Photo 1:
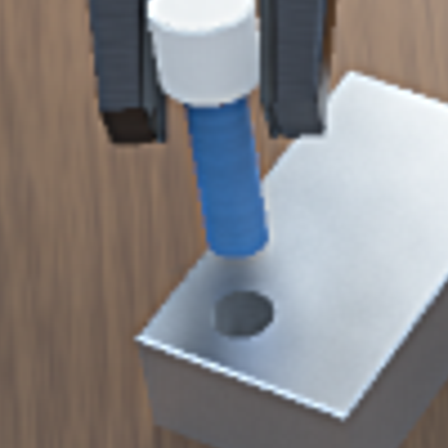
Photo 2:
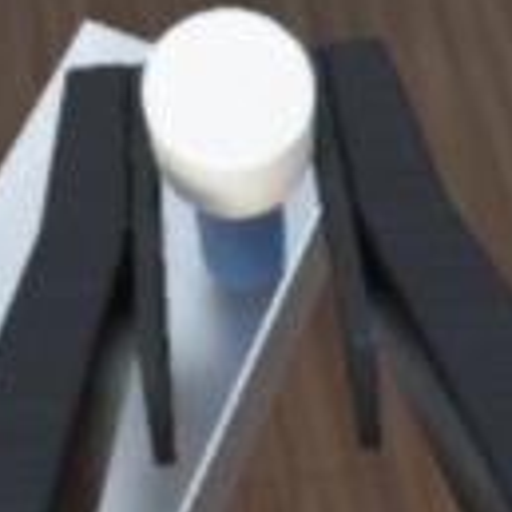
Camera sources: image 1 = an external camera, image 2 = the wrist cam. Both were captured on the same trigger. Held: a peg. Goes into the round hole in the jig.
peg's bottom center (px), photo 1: (238, 238)
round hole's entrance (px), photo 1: (242, 314)
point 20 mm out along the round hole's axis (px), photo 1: (224, 217)
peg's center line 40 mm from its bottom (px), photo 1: (202, 12)
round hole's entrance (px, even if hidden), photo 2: (227, 158)
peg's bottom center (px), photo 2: (242, 247)
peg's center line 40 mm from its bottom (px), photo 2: (228, 94)
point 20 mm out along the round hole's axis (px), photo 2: (216, 63)
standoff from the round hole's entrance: 0.0030 m
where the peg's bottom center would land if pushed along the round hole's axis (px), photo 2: (244, 260)
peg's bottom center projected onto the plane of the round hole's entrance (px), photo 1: (240, 253)

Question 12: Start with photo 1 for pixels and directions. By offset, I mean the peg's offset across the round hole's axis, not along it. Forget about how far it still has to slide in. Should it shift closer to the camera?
Yes

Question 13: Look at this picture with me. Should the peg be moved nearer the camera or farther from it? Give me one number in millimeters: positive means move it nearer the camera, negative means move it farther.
+11.9 mm

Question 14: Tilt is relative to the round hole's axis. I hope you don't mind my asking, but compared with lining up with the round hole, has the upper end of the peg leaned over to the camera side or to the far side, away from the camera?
Far side

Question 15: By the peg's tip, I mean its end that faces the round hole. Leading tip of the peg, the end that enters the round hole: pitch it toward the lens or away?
Away

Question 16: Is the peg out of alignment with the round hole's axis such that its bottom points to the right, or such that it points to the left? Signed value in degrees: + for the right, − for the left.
-1
